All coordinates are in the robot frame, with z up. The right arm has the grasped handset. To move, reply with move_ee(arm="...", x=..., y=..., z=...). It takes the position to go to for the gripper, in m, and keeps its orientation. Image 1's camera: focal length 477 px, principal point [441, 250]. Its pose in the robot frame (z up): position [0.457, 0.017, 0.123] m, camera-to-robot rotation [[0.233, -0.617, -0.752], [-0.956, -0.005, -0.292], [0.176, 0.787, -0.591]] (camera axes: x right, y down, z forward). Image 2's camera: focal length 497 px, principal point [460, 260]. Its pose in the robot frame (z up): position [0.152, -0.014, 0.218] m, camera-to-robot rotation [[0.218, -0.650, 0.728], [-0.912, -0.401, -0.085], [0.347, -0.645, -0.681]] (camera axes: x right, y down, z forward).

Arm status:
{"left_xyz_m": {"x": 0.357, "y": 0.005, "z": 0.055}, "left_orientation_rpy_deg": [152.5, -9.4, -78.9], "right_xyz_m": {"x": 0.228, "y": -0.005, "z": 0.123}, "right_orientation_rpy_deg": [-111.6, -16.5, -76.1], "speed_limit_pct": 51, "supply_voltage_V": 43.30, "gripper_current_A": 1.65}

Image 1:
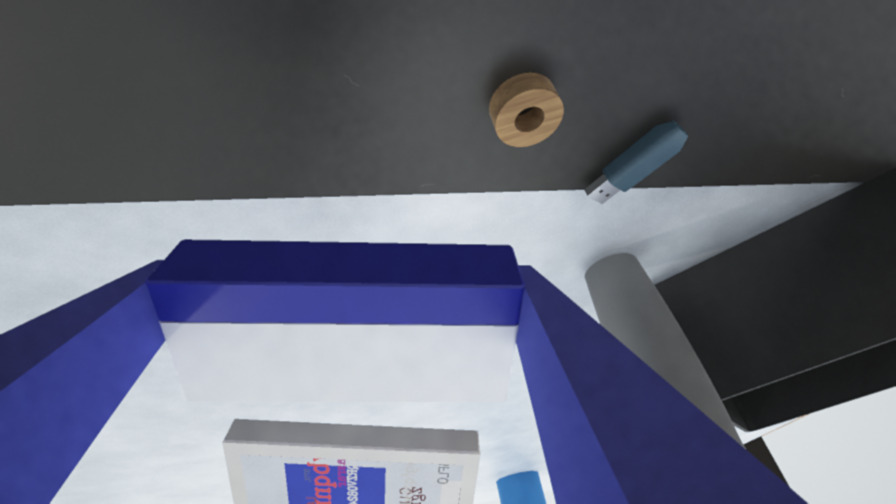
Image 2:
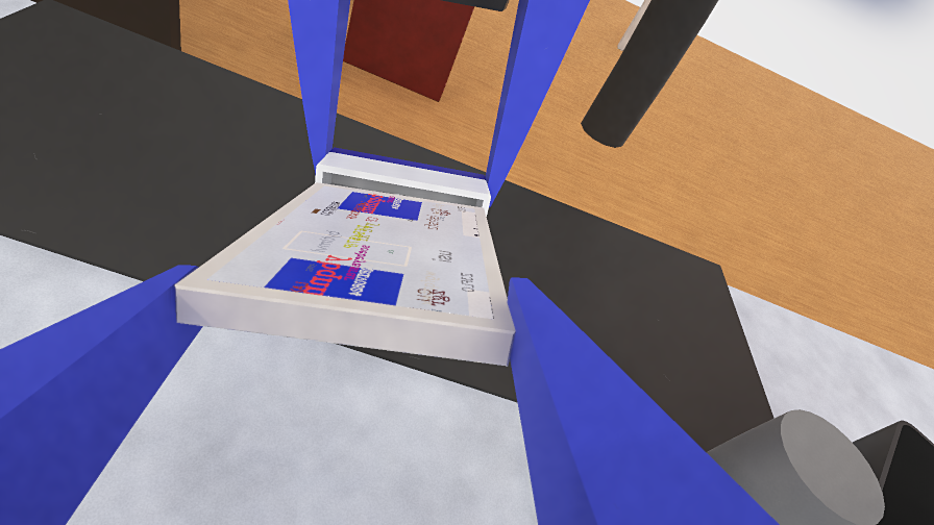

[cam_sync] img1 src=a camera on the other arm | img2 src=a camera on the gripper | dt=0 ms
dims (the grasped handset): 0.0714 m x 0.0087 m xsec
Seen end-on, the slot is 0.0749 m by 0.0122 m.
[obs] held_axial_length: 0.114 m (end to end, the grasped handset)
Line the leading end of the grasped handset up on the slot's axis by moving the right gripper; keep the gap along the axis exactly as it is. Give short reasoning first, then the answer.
Now at {"x": 0.228, "y": -0.005, "z": 0.123}
Move by {"x": -0.001, "y": -0.001, "z": -0.003}
x: 0.228 - 0.001 = 0.227
y: -0.005 - 0.001 = -0.006
z: 0.123 - 0.003 = 0.120
Answer: move_ee(arm="right", x=0.227, y=-0.006, z=0.120)
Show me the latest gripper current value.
1.65 A
